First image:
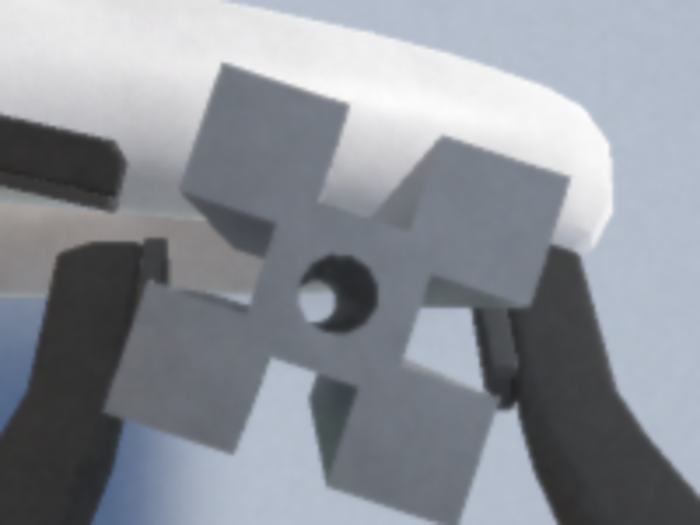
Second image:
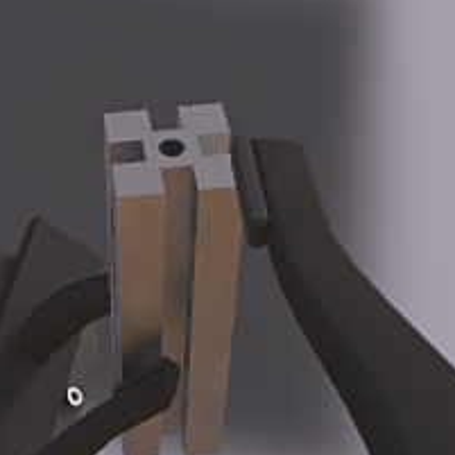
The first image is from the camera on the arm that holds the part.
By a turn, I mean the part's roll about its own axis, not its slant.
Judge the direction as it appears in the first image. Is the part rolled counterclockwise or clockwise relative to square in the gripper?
clockwise
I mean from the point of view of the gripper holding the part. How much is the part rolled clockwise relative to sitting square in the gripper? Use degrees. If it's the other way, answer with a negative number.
18
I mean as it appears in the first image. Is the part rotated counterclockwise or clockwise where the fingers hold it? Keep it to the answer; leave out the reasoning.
clockwise
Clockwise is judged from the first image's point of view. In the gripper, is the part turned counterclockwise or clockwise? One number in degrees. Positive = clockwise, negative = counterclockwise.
18
